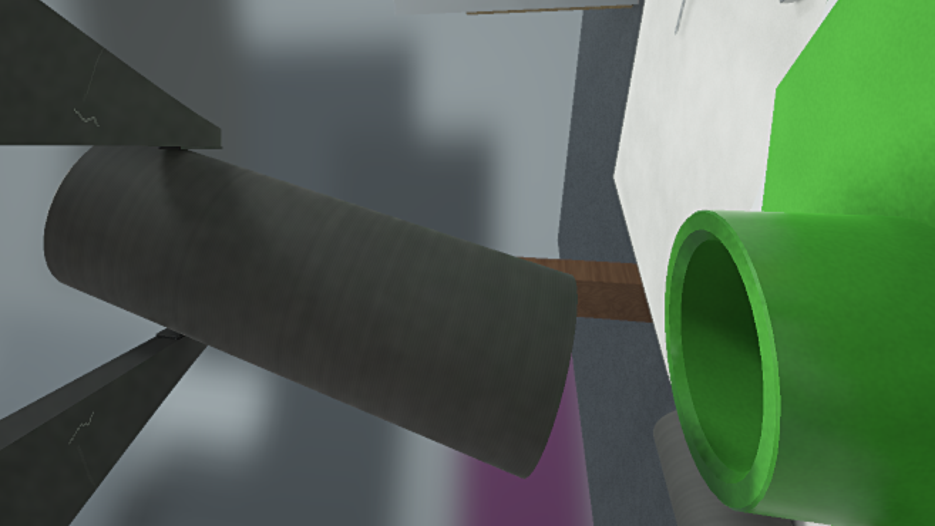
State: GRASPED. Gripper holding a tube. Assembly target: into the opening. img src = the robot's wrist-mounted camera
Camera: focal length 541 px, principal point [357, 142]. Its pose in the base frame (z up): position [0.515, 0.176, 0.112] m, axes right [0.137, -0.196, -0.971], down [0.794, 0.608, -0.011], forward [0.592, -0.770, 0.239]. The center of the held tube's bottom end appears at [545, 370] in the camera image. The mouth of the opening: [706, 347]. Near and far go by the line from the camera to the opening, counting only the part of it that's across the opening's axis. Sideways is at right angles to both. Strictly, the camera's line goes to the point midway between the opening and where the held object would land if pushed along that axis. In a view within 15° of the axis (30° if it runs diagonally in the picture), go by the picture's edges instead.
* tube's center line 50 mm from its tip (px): [312, 283]
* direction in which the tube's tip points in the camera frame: [0.93, 0.28, -0.24]
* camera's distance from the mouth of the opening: 12.4 cm
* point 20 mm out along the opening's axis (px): [589, 336]
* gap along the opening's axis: 28.1 mm
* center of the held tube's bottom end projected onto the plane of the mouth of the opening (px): [706, 387]
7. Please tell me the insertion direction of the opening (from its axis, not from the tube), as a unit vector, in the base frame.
[0.00, 0.00, -1.00]
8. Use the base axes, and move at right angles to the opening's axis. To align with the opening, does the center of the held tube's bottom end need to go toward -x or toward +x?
-x
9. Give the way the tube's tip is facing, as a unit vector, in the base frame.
[0.20, 0.17, -0.96]
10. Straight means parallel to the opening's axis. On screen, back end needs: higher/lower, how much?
Lower, 14.7°
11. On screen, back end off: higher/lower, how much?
Higher, 14.7°
